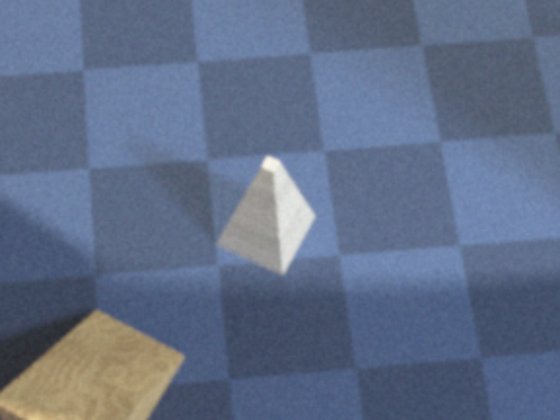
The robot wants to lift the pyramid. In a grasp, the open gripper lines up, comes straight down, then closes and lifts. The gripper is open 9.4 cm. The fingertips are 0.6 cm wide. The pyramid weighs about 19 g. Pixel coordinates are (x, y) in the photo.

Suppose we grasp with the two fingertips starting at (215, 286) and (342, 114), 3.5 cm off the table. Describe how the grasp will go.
It's held firmly, and lifts cleanly.
